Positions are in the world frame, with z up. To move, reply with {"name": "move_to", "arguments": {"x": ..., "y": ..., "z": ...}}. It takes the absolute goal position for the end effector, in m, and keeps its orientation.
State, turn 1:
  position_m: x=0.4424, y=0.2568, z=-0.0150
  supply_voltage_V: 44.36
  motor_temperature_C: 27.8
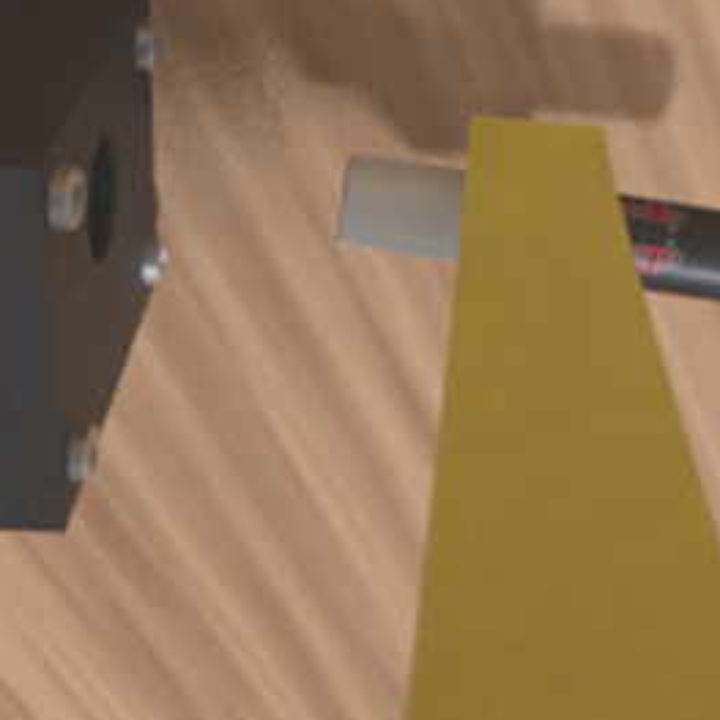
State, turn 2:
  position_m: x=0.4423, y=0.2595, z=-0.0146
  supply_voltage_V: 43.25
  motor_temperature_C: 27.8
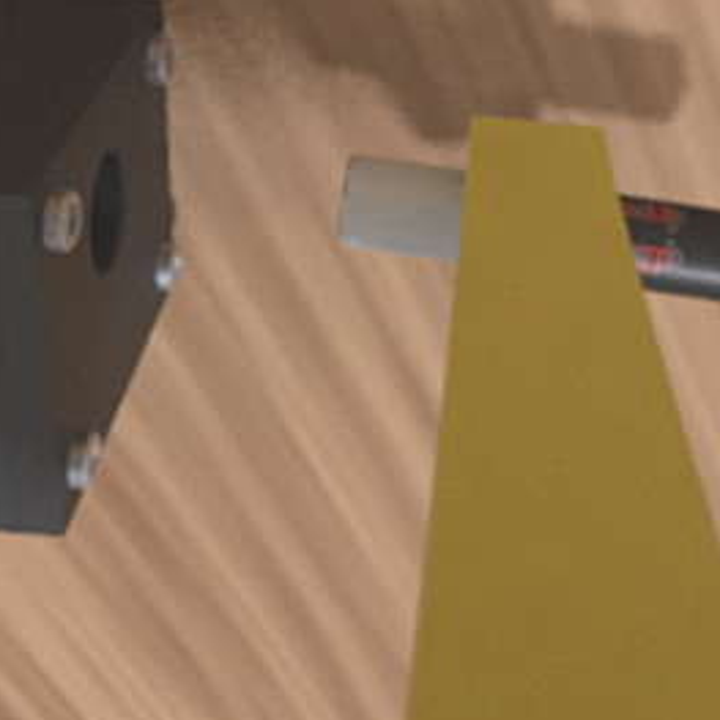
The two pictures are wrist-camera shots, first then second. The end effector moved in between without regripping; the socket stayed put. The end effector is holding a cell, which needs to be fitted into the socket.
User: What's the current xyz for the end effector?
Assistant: x=0.4423, y=0.2595, z=-0.0146
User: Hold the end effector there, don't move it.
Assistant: {"name": "move_to", "arguments": {"x": 0.4423, "y": 0.2595, "z": -0.0146}}
